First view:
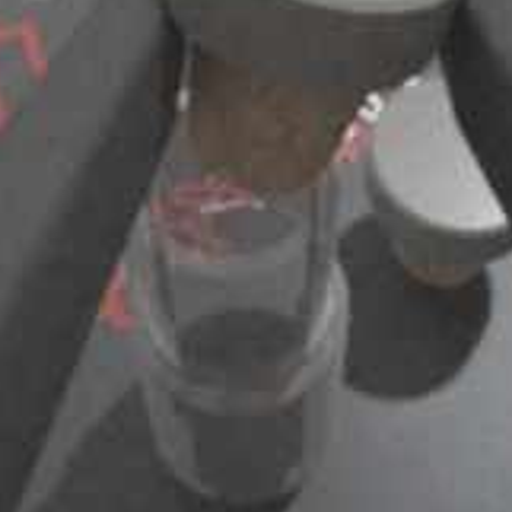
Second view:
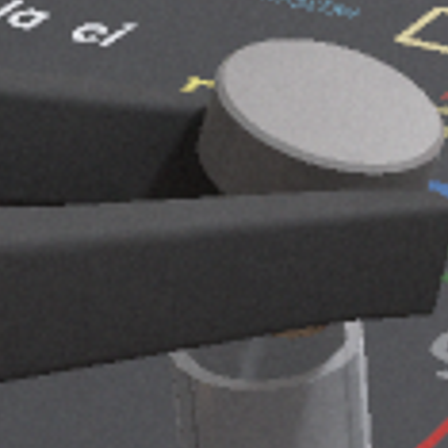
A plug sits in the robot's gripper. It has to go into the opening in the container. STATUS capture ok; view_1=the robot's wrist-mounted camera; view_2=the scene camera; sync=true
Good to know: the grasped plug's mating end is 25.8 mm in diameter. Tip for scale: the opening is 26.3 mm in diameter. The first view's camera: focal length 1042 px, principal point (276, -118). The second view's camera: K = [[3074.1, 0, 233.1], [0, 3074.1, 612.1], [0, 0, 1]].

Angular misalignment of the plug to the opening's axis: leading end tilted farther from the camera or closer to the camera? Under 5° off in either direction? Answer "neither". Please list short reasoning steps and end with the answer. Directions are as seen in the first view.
Leading end at (257, 138)
20 mm back along its center line: (292, 25)
If it were straight, that would be at (255, 48)
The difference has a component of 26.9 px farther from the camera
At about 6.31 px/mm, that's 26.9 / 6.31 = 4.3 mm
Its top leans asin(4.3 / 20) = 12° that way, so its leading end points closer to the camera
Answer: Closer

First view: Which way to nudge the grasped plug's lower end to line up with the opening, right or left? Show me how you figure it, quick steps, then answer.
Leading end at (257, 138), opening at (231, 170)
Gap along the axis ≈ 9.1 mm
Pushed straight in, it lands at (258, 173)
Its miss has a component of 26.7 px right
Scale that way ≈ 6.98 px/mm
Offset = 26.7 / 6.98 = 3.8 mm
Answer: Left

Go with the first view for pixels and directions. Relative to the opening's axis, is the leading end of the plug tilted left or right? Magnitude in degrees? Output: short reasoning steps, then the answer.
Leading end at (257, 138)
20 mm back along its center line: (292, 25)
If it were straight, that would be at (255, 48)
The difference has a component of 38.6 px right
At about 7.94 px/mm, that's 38.6 / 7.94 = 4.9 mm
Its top leans asin(4.9 / 20) = 14° that way, so its leading end points left
Answer: Left, 14°

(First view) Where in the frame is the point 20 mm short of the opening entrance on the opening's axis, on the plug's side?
(227, 87)

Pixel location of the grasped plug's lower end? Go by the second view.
(271, 299)

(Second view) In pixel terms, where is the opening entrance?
(265, 337)

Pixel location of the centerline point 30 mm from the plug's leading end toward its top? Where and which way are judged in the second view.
(319, 141)

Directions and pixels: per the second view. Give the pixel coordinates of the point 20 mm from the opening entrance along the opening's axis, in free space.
(256, 229)

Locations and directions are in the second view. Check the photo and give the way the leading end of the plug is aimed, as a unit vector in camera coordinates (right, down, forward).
[-0.24, 0.74, 0.63]

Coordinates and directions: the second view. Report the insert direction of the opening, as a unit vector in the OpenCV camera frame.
[0.08, 0.81, 0.58]

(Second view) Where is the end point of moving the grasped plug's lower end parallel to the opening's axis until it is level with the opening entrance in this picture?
(275, 348)

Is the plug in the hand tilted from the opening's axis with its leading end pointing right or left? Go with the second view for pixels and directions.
Left
